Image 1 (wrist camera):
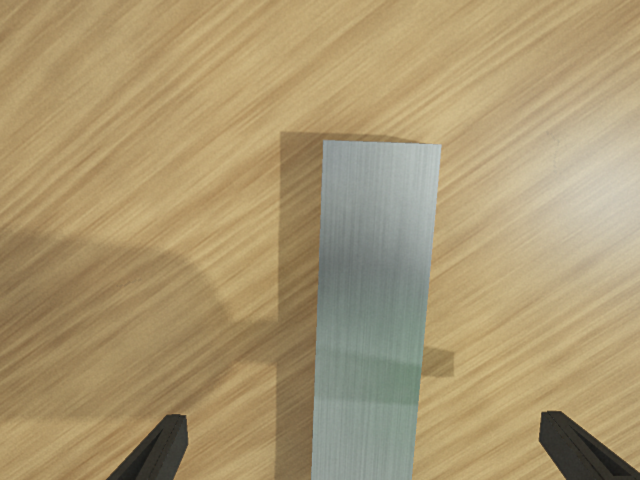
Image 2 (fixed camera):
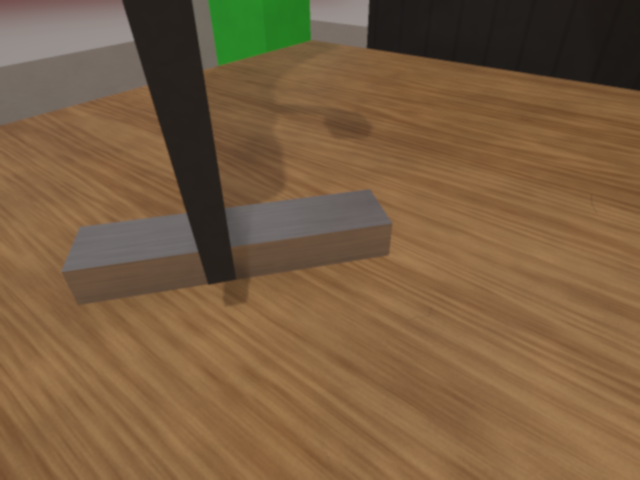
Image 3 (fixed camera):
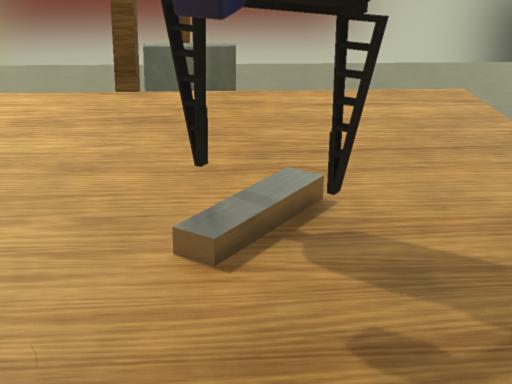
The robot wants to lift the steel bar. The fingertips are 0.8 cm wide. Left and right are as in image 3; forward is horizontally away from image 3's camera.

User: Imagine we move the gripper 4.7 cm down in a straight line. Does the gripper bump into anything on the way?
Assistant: Yes.
